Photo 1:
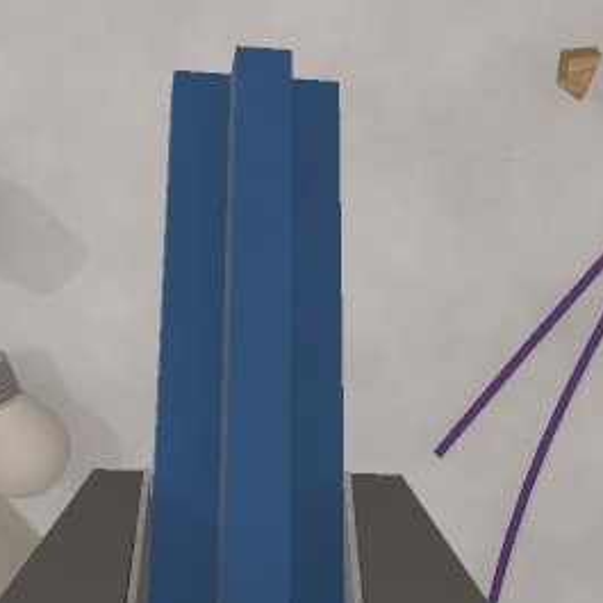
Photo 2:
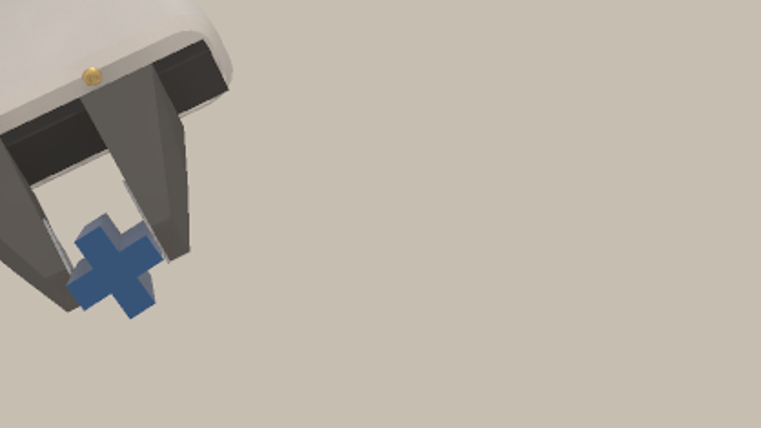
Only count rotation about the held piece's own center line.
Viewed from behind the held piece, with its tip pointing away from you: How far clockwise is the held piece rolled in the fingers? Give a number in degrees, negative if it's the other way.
6

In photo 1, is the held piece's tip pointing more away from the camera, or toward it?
away

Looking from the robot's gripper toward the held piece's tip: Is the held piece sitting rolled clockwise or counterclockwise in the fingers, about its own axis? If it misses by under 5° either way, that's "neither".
clockwise
